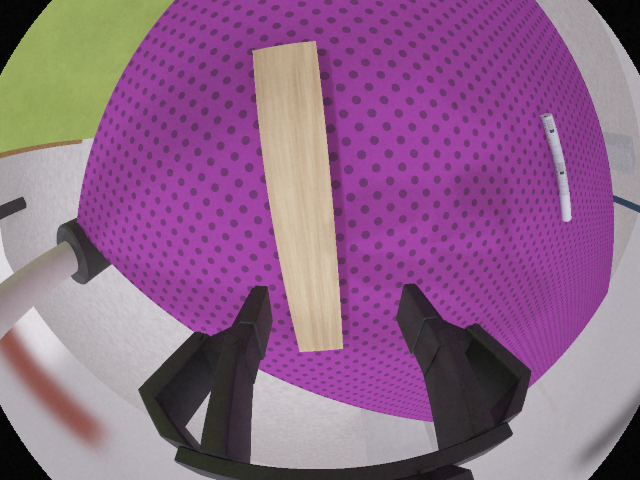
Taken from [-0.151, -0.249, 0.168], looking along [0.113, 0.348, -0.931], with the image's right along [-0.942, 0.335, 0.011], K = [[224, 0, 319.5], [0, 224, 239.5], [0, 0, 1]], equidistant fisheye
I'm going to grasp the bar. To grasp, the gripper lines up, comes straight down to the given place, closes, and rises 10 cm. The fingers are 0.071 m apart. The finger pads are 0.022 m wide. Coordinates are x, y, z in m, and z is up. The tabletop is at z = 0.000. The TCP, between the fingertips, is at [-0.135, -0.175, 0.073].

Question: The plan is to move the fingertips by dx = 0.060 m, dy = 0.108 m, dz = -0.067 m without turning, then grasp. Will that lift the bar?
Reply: No.

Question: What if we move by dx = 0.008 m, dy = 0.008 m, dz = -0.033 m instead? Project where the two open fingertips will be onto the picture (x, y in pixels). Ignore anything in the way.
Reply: [273, 287] and [375, 286]

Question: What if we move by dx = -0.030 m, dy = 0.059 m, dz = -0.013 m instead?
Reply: [350, 342] and [439, 333]

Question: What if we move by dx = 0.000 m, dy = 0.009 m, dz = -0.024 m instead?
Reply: [282, 292] and [390, 290]

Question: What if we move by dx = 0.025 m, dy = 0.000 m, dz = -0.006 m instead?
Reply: [236, 307] and [355, 309]
